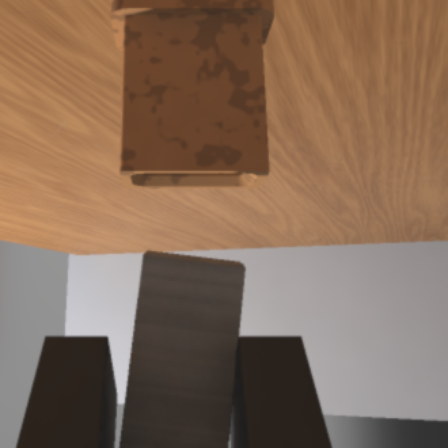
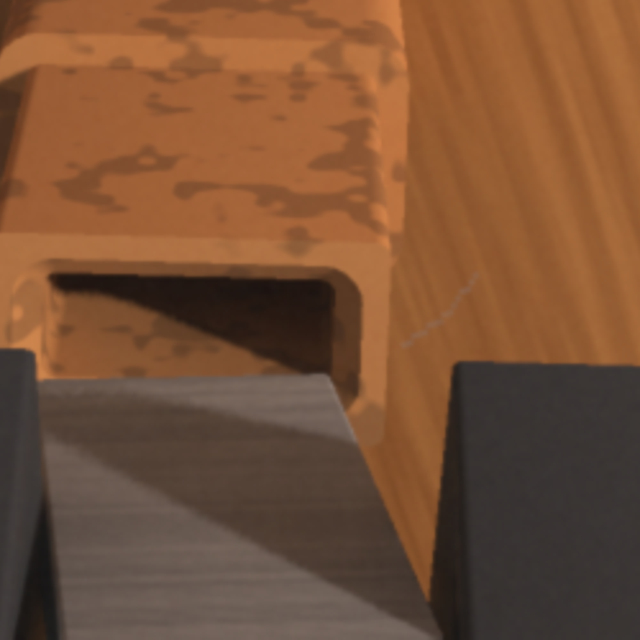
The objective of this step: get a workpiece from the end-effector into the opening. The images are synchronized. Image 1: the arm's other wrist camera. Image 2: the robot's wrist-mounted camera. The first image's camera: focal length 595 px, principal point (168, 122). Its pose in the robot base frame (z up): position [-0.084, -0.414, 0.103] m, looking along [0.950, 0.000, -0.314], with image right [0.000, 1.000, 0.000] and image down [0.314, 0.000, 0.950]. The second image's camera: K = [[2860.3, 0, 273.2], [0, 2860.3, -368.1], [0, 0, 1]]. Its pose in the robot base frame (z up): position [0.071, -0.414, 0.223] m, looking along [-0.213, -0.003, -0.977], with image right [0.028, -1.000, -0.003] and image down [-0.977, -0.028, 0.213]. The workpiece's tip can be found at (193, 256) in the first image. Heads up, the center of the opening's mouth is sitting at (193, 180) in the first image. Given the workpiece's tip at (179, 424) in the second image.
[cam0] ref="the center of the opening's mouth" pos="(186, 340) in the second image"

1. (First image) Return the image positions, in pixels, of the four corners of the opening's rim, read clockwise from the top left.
(140, 175), (248, 175), (243, 184), (141, 184)
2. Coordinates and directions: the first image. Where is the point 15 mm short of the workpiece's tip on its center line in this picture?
(182, 364)
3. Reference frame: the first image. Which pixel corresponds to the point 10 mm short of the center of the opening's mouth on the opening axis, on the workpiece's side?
(194, 248)
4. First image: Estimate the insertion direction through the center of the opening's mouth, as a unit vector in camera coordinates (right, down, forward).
[0.00, -0.95, 0.31]
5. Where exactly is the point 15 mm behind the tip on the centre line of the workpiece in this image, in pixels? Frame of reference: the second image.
(209, 539)
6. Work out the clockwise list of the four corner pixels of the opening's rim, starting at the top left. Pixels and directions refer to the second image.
(39, 283), (336, 291), (332, 397), (38, 389)
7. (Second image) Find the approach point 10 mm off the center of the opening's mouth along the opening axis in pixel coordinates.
(180, 432)
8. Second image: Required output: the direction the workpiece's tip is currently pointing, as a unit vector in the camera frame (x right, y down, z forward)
[-0.12, -0.06, 0.99]
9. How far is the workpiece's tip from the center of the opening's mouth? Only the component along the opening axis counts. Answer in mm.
11.1 mm
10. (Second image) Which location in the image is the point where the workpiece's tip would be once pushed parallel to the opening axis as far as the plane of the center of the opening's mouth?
(187, 323)
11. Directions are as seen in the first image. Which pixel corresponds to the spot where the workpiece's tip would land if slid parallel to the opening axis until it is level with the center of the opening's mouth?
(192, 181)
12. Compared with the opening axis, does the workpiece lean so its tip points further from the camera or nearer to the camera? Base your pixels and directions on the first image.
nearer
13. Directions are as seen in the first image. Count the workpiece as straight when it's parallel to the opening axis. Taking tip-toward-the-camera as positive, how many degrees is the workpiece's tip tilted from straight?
9 degrees
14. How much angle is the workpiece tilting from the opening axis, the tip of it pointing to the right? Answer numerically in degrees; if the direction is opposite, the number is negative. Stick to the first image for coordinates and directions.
7
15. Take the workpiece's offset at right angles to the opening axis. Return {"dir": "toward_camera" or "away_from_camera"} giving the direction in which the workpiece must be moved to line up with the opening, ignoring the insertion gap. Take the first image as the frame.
{"dir": "toward_camera"}
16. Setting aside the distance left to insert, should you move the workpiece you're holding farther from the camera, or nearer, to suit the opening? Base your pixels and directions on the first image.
Nearer
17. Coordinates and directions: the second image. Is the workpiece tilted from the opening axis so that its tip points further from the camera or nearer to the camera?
further
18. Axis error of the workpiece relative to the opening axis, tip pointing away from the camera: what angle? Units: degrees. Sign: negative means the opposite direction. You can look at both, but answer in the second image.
9
